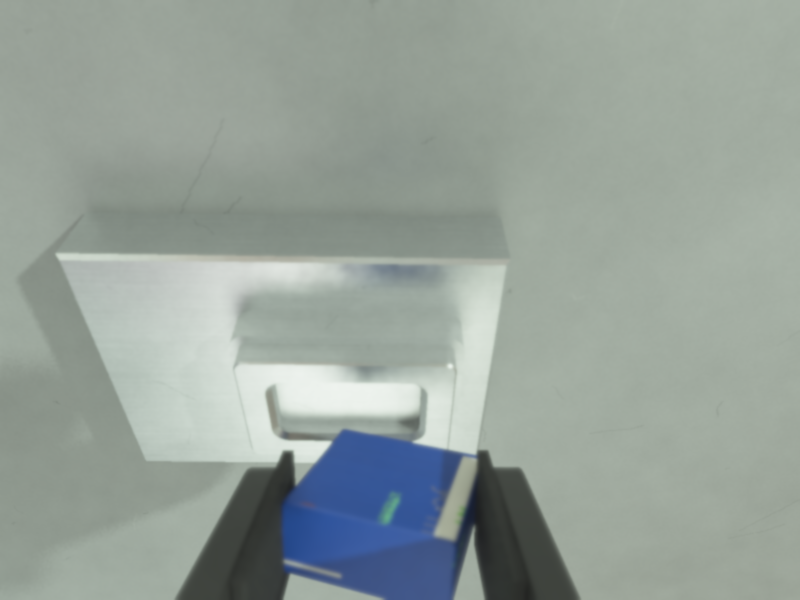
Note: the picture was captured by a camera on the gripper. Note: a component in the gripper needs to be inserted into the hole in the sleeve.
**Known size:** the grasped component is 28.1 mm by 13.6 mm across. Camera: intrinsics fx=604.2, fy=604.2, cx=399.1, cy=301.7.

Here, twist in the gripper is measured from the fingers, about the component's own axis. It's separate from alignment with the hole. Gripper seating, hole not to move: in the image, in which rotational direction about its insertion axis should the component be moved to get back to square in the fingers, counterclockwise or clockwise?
Counterclockwise
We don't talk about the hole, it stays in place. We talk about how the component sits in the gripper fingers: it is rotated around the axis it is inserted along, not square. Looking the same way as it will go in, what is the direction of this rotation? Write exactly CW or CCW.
CW
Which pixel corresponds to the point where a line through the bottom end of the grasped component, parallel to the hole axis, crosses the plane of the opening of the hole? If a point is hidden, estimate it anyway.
(407, 409)
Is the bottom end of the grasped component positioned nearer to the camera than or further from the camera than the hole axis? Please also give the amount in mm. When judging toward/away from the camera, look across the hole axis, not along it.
2.0 mm nearer
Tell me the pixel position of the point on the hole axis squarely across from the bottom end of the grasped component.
(342, 476)
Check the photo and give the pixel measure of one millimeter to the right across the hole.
4.7
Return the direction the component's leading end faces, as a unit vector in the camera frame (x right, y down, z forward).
[0.28, -0.25, 0.93]
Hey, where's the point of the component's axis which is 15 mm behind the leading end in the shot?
(384, 517)
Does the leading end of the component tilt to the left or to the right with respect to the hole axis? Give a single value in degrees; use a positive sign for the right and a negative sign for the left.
17
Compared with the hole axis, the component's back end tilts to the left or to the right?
Left
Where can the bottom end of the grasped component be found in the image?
(407, 472)
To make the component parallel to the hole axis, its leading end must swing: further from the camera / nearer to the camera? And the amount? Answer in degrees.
24 degrees nearer
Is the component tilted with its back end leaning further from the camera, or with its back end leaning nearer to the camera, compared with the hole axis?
Nearer
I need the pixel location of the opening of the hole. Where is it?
(347, 413)
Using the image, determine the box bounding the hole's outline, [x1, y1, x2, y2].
[269, 386, 422, 438]
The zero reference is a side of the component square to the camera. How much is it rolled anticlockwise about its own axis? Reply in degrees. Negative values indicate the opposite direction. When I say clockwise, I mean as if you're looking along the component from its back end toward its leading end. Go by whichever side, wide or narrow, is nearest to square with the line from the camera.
20
